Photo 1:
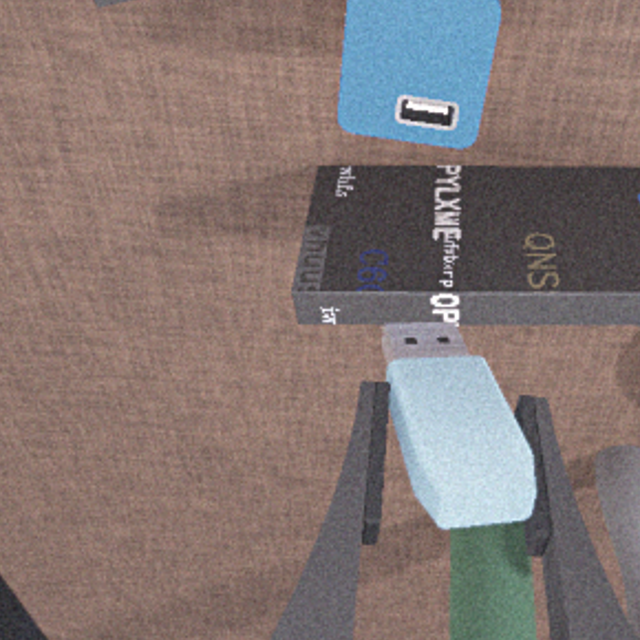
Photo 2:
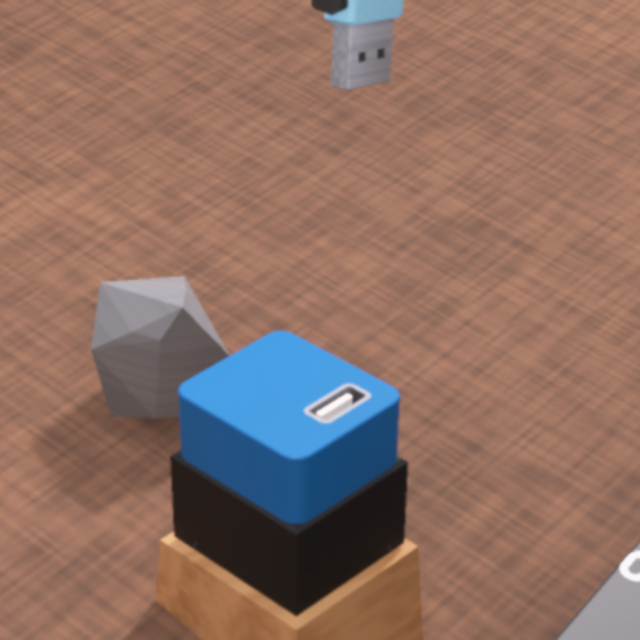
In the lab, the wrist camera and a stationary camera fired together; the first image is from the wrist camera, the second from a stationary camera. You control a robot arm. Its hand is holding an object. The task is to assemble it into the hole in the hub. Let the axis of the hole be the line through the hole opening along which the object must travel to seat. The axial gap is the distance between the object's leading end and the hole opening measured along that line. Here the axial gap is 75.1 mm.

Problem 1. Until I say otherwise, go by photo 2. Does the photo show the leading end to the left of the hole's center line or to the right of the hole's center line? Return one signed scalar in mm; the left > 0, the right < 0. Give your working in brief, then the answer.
Leading end at (360, 84), hole at (337, 403)
Gap along the axis ≈ 75.1 mm
Pushed straight in, it lands at (352, 411)
Its miss has a component of 14.8 px to the right
Scale that way ≈ 4.77 px/mm
Offset = 14.8 / 4.77 = 3.1 mm
So: -3.1
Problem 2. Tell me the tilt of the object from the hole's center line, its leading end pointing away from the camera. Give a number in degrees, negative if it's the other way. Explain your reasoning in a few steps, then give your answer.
If it were straight, the object would be seen about 64° from end-on
It's seen about 79° from end-on
Its back end leans 79 - 64 = 15° further from the camera, so its leading end points nearer to the camera
So: -15
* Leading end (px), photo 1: (418, 333)
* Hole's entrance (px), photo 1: (427, 112)
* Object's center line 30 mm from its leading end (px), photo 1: (466, 454)
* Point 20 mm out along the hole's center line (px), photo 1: (426, 152)
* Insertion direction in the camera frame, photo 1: [-0.03, -0.59, 0.81]
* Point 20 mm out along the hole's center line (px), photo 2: (339, 324)
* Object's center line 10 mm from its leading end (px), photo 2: (363, 30)
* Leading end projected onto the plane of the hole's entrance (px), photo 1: (424, 128)
